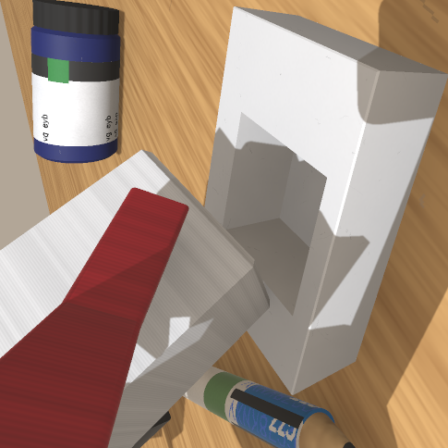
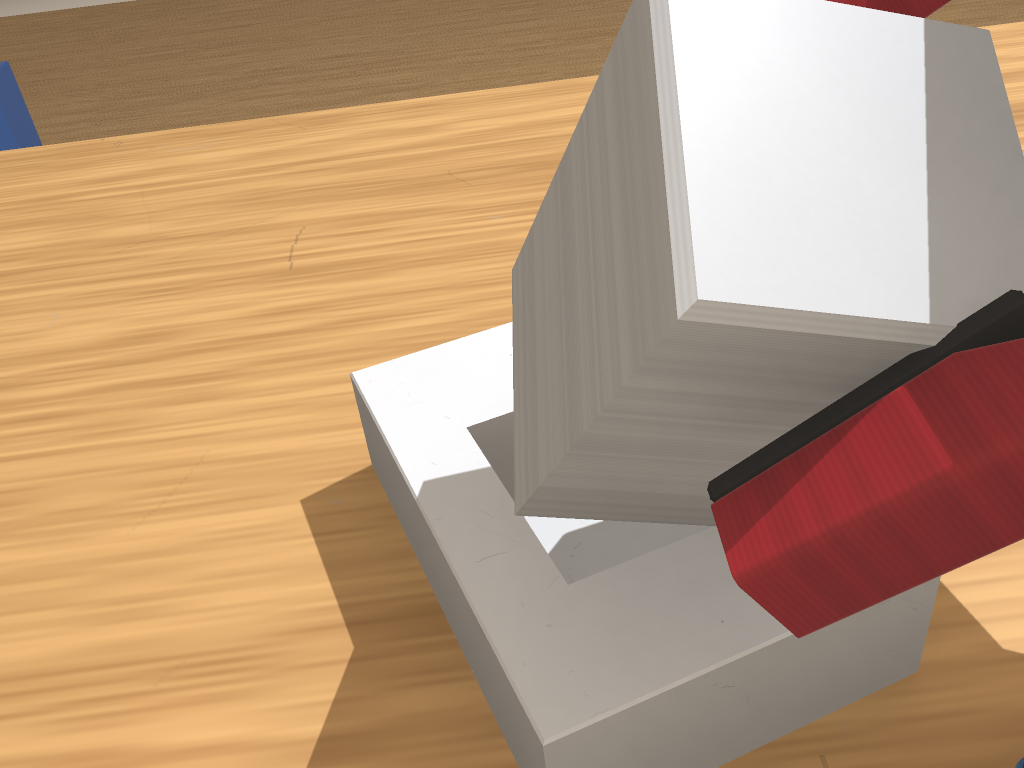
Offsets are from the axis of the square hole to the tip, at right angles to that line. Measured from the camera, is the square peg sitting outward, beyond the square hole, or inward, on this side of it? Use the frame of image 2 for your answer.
Inward
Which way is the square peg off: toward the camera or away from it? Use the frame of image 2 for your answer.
Toward the camera, 2.9 mm.
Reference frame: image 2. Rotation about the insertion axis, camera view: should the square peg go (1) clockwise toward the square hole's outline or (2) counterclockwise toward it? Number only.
2
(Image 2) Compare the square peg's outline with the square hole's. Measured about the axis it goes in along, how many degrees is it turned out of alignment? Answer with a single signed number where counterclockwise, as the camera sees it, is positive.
-21 degrees
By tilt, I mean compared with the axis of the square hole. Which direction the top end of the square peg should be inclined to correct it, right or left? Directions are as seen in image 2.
It should be inclined to the left.
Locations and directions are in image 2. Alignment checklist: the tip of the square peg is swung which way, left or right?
left
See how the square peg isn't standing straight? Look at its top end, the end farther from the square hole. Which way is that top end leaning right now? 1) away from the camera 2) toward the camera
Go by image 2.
2
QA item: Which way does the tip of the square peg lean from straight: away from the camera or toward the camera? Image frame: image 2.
The tip leans 29° away from the camera.
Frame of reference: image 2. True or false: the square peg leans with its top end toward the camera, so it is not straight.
True
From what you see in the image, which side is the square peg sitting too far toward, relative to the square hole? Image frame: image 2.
The right
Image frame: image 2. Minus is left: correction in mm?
-1.7 mm
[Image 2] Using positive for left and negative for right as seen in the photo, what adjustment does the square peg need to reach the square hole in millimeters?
+1.7 mm
